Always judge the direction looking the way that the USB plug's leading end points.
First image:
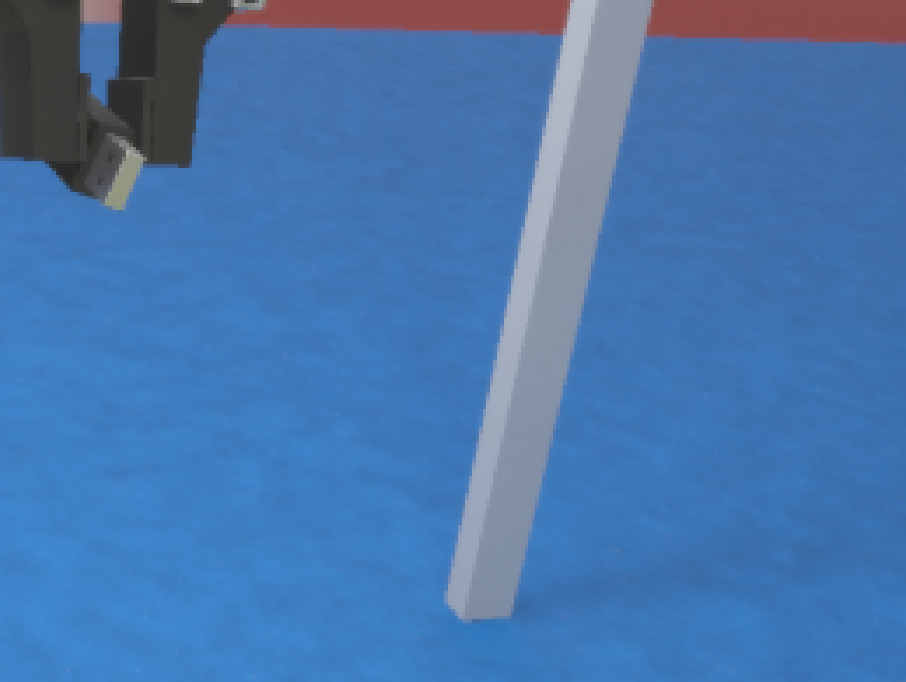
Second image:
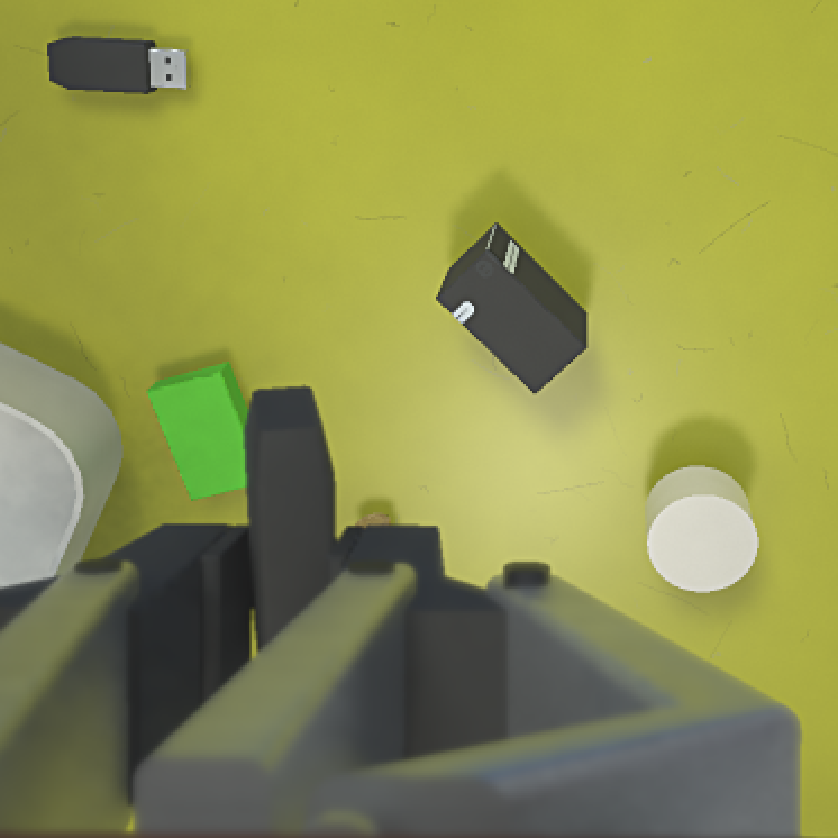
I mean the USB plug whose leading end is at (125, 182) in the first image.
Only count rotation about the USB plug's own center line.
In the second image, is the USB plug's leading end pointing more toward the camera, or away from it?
away
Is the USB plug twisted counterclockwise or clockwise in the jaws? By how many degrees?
counterclockwise, 15°
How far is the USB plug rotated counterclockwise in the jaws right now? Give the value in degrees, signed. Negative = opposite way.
+15
